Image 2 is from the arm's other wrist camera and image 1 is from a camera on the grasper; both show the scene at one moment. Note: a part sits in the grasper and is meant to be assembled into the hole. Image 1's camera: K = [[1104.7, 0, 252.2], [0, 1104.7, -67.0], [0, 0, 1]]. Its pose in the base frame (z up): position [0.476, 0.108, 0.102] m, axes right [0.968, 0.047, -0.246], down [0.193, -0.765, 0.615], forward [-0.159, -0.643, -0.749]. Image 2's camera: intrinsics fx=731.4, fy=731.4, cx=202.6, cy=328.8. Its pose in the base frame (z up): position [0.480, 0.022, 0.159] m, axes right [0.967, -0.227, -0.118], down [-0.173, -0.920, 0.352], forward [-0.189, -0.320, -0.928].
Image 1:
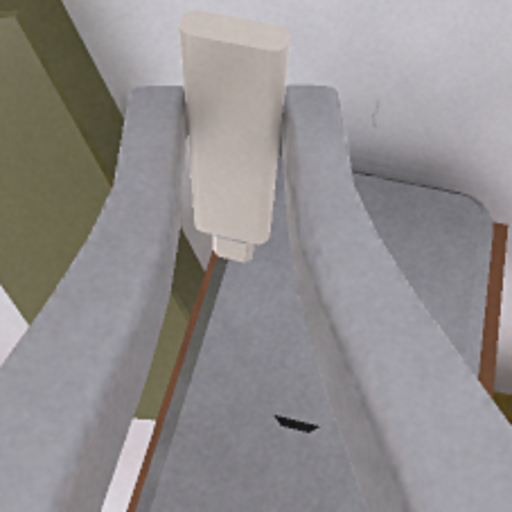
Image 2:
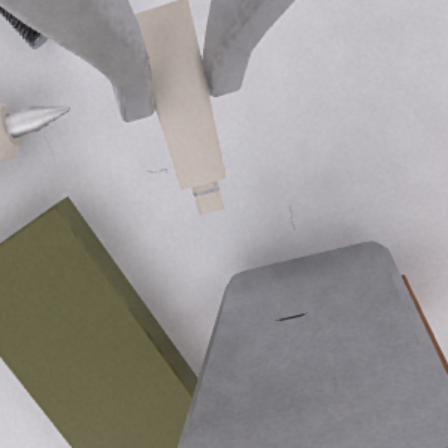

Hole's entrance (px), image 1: (296, 425)
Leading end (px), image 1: (231, 257)
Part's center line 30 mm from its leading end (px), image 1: (234, 64)
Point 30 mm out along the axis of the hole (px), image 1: (304, 279)
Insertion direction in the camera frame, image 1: [0.00, 0.77, 0.64]
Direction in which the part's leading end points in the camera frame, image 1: [-0.02, 0.80, 0.60]
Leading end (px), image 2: (211, 212)
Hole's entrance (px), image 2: (291, 317)
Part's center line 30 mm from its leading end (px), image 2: (165, 36)
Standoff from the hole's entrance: 19.8 mm
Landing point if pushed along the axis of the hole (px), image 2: (240, 315)
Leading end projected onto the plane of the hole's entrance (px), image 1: (233, 350)
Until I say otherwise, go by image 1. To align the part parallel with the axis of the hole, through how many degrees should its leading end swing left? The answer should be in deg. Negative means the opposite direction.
-1
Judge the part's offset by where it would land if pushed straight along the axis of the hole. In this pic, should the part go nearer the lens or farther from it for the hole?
Nearer
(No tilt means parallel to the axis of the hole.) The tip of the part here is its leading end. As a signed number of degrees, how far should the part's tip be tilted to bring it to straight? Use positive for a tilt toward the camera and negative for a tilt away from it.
-3°
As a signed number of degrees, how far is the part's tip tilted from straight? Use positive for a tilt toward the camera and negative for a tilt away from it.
+3°
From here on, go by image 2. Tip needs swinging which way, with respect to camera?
Away from the camera.
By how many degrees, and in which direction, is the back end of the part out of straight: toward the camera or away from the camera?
3°, away from the camera
